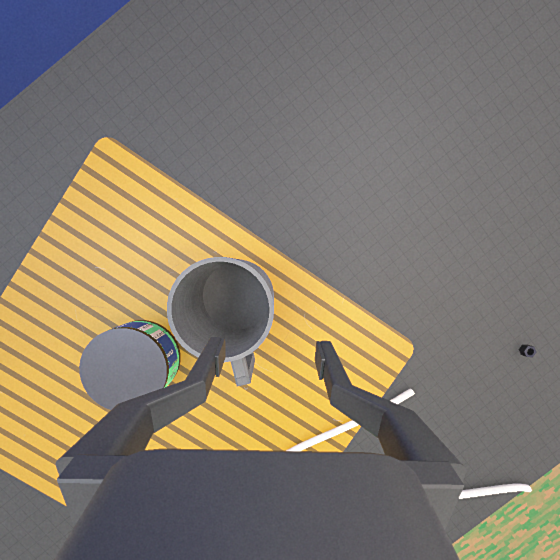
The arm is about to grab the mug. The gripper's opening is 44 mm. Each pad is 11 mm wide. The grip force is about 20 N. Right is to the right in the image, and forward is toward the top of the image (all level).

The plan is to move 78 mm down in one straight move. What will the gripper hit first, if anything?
Nothing
